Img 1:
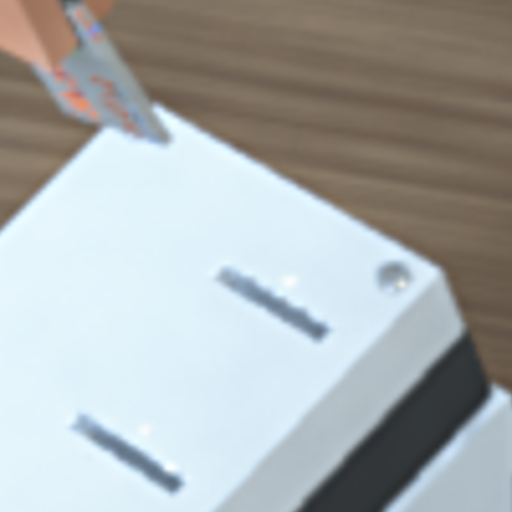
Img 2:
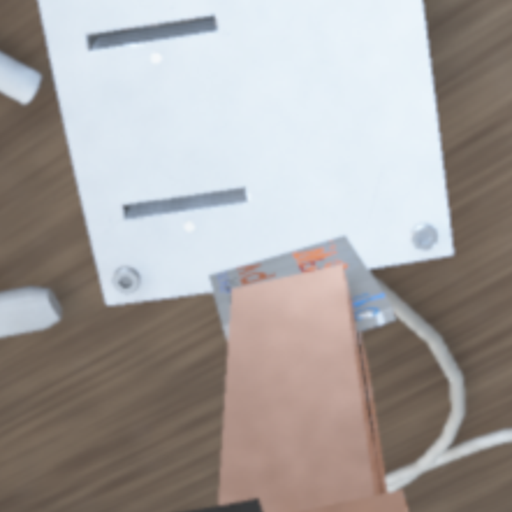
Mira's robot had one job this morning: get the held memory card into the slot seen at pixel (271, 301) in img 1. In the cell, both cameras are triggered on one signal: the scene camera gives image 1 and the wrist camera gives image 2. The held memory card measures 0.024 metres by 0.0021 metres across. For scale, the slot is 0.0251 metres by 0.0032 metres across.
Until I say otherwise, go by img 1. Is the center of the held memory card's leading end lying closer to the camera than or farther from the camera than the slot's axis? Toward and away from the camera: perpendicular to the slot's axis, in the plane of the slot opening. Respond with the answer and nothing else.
farther
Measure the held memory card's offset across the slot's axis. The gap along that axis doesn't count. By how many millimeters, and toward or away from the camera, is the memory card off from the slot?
16 mm away from the camera.
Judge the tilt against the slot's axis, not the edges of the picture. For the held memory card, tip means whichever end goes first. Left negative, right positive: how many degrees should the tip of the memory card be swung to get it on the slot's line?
-7°
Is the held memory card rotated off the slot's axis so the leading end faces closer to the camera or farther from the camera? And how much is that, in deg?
7° closer
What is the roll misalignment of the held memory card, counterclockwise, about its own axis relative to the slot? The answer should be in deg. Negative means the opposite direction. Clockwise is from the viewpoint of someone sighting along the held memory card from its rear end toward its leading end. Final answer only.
5
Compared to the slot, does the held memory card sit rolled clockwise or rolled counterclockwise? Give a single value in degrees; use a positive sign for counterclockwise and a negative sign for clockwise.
5
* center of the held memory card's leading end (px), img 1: (119, 126)
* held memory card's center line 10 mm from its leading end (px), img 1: (91, 85)
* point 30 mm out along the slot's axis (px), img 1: (219, 189)
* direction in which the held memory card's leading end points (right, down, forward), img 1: [0.44, 0.60, 0.67]
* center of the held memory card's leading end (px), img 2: (278, 260)
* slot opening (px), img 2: (185, 204)
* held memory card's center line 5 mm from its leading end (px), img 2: (283, 271)
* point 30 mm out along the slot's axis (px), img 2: (173, 269)
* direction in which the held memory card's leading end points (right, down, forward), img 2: [-0.22, -0.16, 0.96]
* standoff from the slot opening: 36 mm
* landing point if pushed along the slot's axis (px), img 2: (277, 182)
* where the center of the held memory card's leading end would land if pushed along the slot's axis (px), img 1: (184, 261)
